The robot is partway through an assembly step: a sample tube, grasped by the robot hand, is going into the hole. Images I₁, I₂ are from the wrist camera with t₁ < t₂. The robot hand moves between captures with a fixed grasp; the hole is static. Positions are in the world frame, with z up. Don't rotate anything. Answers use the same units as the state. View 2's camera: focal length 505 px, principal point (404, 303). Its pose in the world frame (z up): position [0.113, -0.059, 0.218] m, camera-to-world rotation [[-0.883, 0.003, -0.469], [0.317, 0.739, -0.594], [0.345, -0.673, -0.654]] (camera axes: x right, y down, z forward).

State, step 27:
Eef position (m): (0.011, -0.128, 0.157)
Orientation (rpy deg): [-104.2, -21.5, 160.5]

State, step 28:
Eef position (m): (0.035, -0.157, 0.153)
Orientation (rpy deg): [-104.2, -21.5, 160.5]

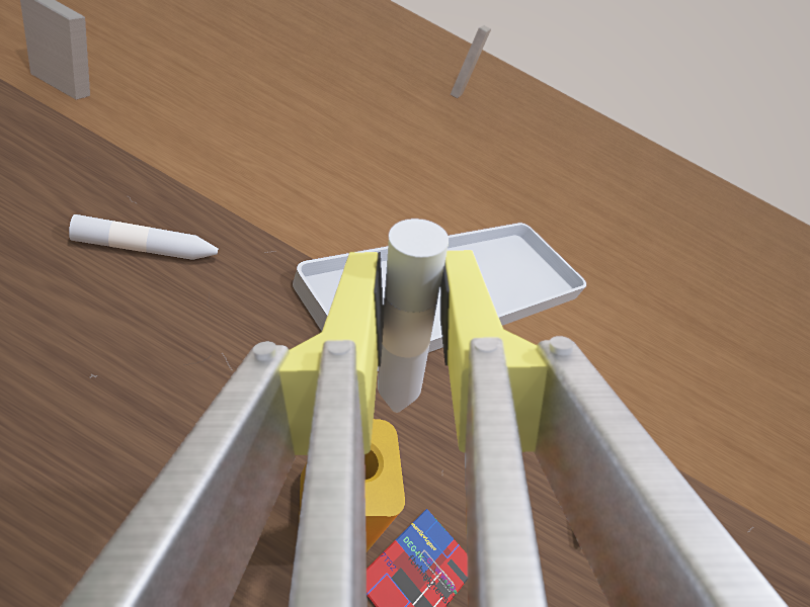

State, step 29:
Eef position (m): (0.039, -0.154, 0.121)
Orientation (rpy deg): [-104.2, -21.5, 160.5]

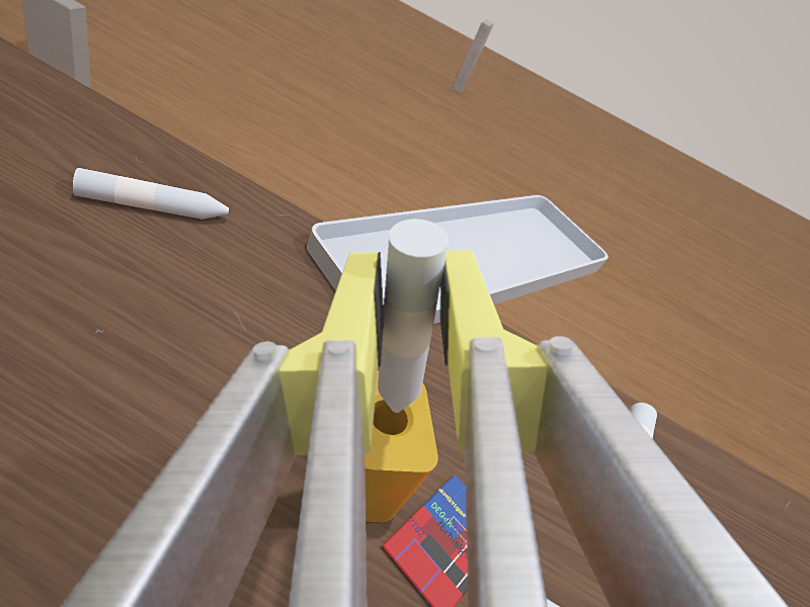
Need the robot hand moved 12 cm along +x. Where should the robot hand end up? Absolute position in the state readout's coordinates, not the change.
(0.159, -0.154, 0.121)
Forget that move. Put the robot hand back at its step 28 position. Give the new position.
(0.035, -0.157, 0.153)
